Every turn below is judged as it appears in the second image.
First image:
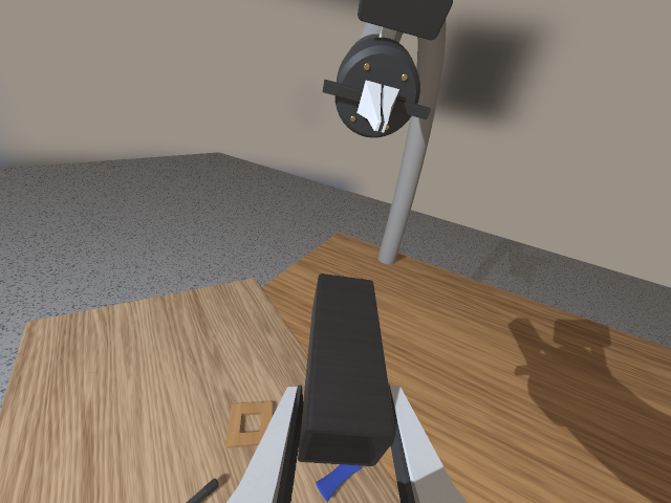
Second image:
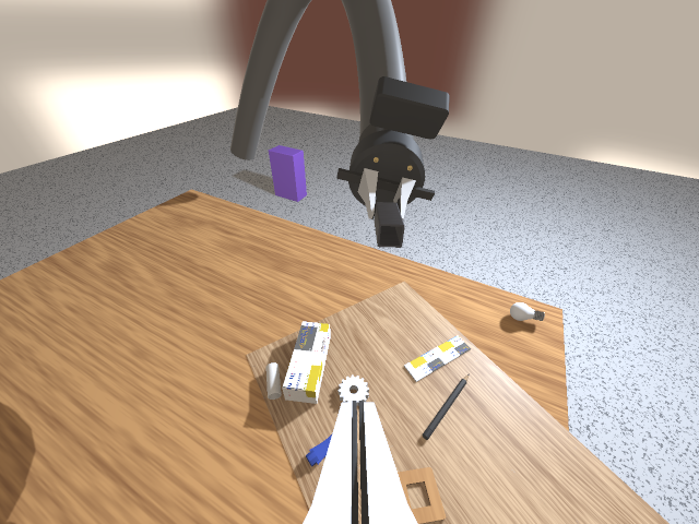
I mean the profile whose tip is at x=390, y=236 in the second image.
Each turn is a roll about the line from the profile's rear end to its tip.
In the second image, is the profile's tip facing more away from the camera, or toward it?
Toward

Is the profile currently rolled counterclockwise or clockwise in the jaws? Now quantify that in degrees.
Counterclockwise, 11 degrees

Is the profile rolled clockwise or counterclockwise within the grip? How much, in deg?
Counterclockwise, 11 degrees

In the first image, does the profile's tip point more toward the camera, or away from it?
Away
